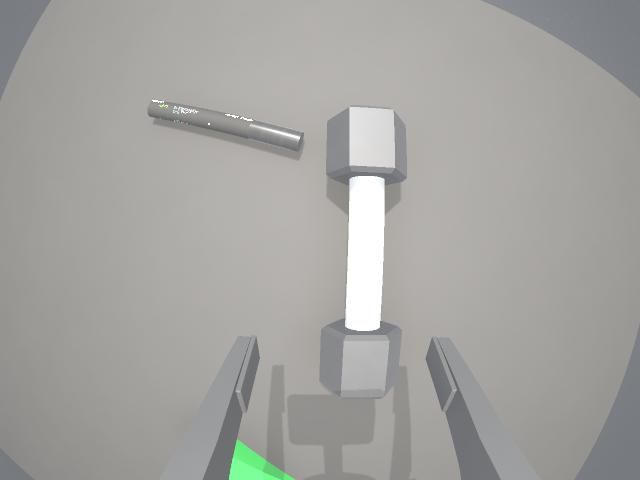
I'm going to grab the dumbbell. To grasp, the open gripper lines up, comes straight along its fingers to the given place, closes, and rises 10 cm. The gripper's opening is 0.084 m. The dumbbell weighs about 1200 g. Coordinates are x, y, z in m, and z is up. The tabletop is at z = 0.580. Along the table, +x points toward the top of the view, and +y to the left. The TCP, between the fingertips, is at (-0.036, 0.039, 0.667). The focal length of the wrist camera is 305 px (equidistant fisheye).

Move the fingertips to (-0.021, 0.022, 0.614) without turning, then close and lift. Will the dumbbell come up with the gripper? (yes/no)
no

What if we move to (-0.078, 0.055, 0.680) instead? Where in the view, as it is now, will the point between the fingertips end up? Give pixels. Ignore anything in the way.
(310, 434)

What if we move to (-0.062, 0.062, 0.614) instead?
(305, 358)

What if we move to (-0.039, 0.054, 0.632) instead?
(314, 334)

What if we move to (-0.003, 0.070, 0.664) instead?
(278, 280)

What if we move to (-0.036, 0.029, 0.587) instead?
(351, 313)

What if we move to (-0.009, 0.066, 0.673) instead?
(285, 295)

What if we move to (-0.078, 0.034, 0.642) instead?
(349, 399)

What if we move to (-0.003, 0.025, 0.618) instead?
(361, 273)
